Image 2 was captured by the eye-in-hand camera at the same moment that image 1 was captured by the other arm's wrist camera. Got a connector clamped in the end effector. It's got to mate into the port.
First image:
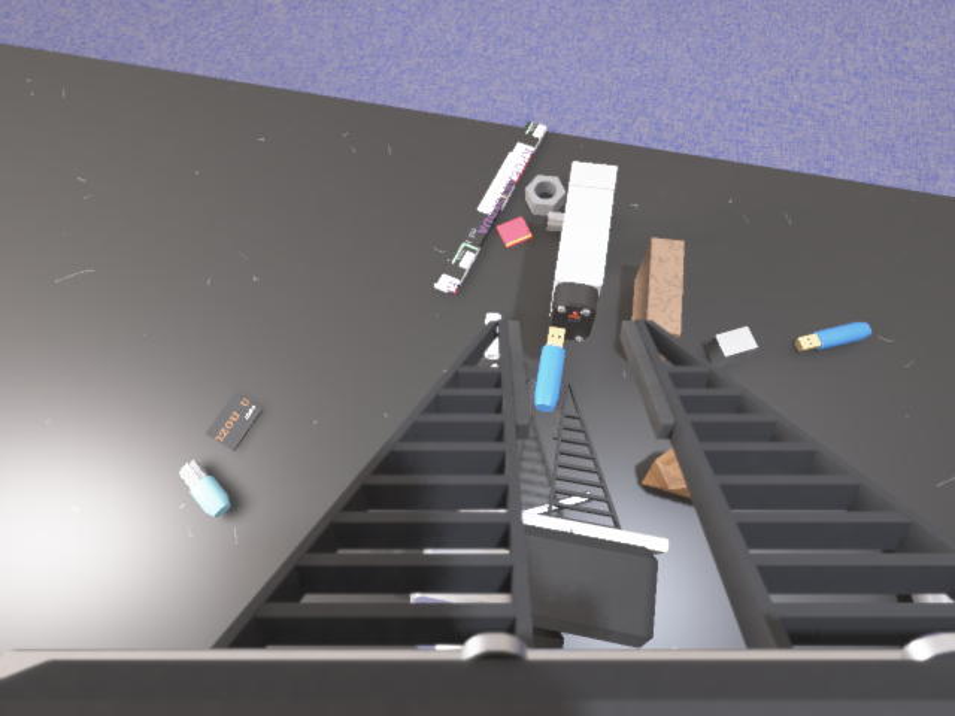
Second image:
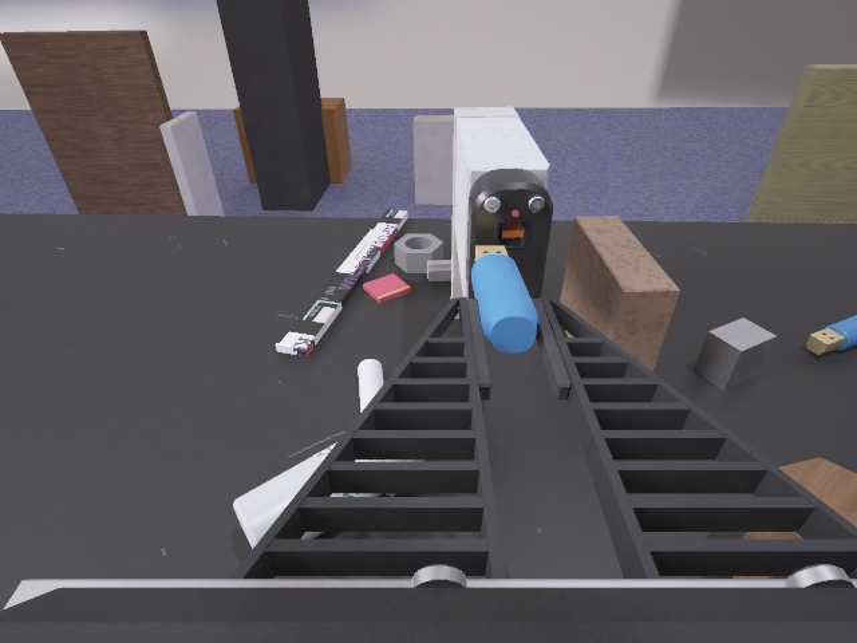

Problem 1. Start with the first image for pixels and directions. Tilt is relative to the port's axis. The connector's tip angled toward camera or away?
away
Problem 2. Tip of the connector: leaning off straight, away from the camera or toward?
Away
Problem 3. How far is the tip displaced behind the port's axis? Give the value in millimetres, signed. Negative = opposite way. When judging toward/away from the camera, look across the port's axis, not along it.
3.2
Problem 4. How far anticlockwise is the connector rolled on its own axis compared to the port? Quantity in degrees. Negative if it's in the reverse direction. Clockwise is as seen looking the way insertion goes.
-1.1
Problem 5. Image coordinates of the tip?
(556, 331)
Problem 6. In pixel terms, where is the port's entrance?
(573, 318)
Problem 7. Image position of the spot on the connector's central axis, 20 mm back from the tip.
(551, 363)
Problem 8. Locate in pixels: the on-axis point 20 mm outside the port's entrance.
(568, 352)
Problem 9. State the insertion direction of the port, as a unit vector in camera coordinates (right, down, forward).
[0.19, -0.91, 0.36]
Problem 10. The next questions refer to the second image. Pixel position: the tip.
(489, 257)
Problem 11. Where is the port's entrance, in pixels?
(513, 235)
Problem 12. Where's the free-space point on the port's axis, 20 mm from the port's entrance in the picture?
(524, 268)
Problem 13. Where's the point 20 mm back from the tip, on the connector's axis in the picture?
(497, 285)
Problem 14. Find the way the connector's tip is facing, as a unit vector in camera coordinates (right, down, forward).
[0.01, -0.46, 0.89]
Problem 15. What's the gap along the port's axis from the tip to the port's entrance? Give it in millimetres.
7.3 mm
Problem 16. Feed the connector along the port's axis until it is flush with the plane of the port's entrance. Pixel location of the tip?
(486, 246)
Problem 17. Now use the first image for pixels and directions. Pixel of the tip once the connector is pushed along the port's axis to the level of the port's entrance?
(558, 319)
